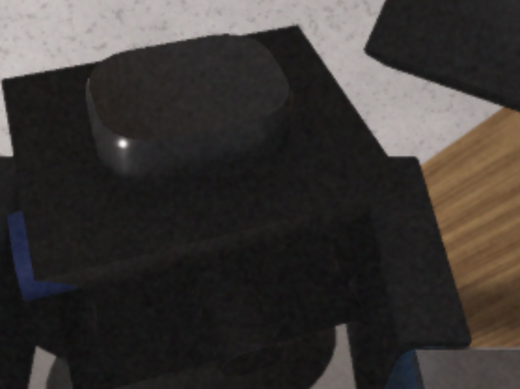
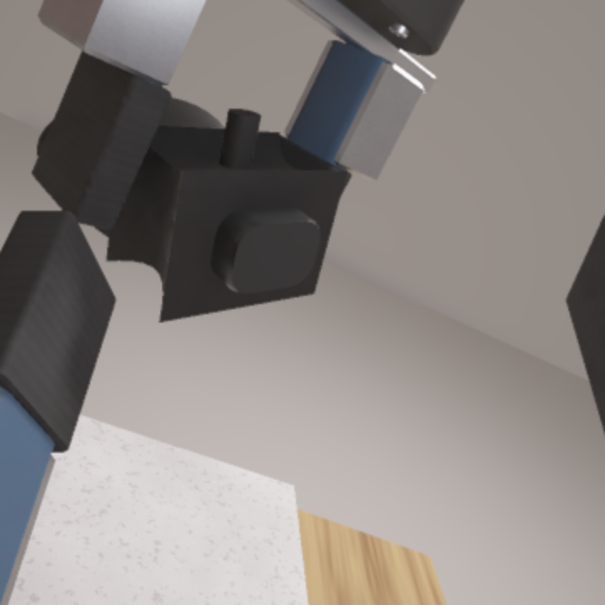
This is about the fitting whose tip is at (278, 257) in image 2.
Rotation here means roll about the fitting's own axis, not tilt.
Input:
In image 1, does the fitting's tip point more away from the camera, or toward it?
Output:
toward

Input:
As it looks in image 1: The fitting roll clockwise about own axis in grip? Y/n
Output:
no

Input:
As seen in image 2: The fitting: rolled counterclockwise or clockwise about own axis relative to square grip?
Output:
counterclockwise

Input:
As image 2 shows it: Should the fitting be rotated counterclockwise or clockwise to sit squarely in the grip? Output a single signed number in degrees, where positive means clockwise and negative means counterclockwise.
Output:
17

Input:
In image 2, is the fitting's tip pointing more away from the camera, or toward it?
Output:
toward
